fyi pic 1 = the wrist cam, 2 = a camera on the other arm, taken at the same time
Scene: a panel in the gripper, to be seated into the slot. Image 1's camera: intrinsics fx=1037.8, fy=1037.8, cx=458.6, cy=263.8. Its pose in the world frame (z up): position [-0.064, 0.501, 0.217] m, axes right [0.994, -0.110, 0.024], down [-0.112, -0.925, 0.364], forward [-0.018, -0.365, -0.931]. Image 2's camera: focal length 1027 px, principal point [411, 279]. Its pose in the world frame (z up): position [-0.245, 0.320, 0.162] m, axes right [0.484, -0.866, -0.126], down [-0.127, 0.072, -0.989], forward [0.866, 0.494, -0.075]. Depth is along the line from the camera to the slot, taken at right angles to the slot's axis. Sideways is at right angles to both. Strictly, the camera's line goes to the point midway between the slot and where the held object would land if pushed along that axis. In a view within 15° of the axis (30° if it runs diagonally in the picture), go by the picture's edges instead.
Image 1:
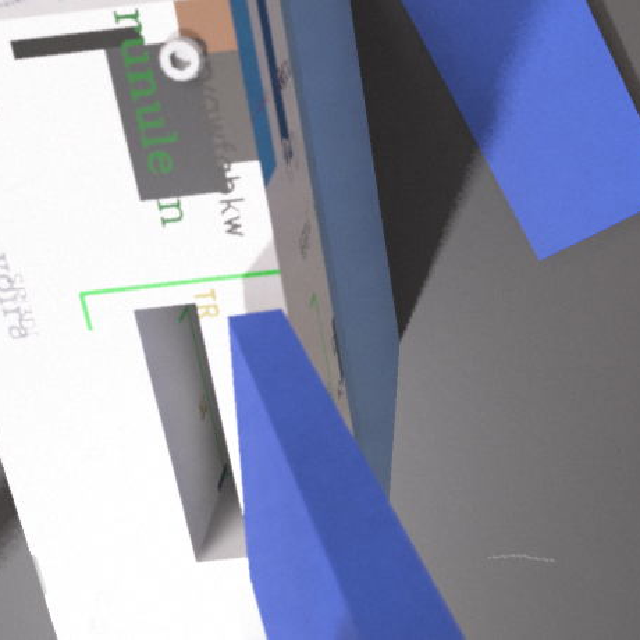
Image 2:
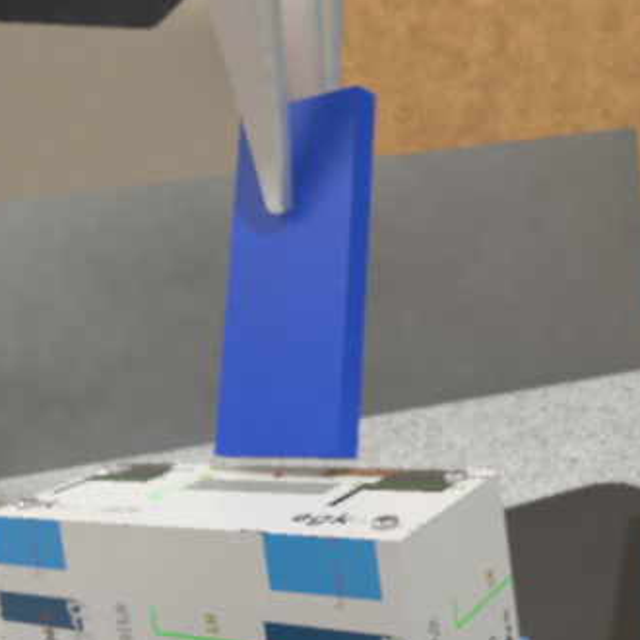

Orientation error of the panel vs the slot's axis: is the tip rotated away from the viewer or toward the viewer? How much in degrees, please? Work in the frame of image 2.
toward, 14.8°
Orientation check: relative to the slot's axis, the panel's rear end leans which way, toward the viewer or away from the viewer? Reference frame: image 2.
away
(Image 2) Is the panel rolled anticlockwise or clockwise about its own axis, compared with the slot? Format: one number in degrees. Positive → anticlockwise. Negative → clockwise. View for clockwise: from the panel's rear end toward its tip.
-6.6
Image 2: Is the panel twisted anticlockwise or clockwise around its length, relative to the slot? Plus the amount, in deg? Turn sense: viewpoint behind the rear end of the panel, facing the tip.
clockwise, 6.6°
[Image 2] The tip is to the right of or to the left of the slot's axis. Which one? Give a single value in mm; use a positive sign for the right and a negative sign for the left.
5.3
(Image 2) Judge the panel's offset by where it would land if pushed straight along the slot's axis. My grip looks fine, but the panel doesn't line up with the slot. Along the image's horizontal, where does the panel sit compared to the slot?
To the right of it.
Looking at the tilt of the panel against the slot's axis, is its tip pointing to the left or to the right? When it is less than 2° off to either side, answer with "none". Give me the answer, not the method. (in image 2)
left
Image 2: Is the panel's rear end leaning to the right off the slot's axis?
yes
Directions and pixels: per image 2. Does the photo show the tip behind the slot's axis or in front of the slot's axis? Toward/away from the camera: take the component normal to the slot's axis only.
behind
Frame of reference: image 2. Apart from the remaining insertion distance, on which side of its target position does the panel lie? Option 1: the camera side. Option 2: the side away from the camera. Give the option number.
2
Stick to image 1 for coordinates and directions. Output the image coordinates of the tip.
[264, 446]
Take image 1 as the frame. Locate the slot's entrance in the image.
[195, 439]
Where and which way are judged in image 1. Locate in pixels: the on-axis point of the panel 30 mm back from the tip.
[327, 610]
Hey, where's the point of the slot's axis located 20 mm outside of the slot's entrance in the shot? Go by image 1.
[151, 548]
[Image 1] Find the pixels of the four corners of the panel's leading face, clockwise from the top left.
[226, 315], [281, 307], [297, 565], [248, 575]
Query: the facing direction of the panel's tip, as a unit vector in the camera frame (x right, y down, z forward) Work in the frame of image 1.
[-0.35, -0.31, 0.89]
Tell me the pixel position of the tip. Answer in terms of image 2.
[283, 458]
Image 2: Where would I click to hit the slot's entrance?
[258, 486]
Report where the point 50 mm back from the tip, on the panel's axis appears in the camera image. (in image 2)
[299, 208]
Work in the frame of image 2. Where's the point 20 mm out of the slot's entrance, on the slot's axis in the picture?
[243, 381]
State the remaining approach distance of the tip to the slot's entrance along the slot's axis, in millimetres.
3.1 mm
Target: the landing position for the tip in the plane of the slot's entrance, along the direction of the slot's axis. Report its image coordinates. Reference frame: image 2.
[285, 473]
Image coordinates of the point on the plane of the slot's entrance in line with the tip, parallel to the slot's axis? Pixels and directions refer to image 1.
[268, 432]
